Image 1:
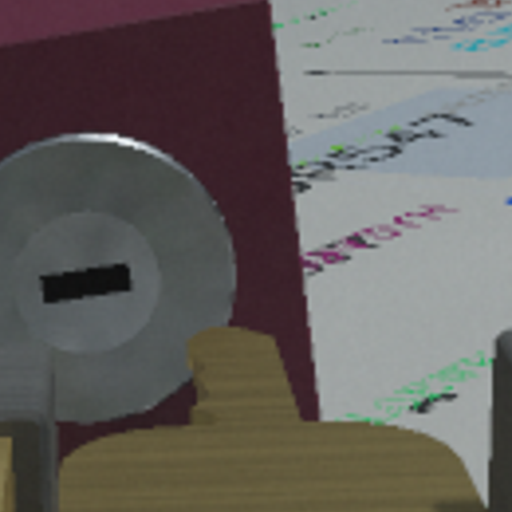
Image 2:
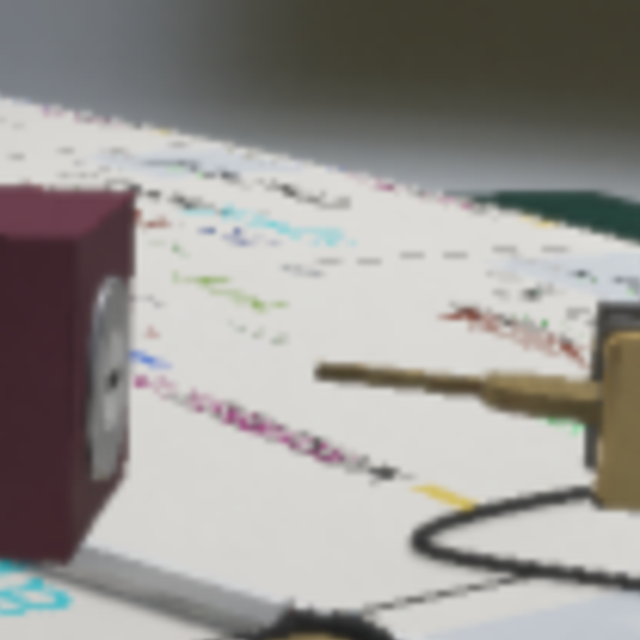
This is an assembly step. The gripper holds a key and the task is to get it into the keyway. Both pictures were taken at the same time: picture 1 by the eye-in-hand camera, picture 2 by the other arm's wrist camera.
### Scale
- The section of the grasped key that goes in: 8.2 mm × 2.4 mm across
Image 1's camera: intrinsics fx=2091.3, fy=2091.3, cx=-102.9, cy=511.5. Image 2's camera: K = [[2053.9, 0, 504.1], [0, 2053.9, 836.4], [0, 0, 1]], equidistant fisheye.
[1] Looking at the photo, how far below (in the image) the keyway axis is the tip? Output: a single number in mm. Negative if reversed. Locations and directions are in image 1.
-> -2.6
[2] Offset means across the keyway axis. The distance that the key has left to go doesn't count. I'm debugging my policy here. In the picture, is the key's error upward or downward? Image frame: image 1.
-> Upward
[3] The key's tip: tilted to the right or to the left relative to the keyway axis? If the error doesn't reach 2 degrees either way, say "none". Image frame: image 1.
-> none
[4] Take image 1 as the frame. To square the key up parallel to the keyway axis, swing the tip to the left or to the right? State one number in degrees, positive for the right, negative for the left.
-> 1
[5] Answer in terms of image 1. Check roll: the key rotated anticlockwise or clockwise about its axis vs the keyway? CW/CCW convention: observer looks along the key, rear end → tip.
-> clockwise
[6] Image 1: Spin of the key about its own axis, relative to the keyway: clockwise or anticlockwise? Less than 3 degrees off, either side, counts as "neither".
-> clockwise
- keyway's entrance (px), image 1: (86, 283)
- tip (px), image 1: (220, 341)
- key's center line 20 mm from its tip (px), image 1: (241, 425)
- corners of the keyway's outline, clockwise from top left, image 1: (39, 276), (128, 262), (132, 290), (44, 304)
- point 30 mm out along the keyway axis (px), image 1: (85, 376)
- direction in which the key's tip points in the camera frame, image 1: [0.06, -0.39, 0.92]
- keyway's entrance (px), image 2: (113, 379)
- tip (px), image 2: (315, 370)
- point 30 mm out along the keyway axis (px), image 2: (325, 393)
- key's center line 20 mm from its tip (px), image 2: (453, 385)
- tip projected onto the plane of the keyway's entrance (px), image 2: (128, 358)
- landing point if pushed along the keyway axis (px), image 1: (204, 259)
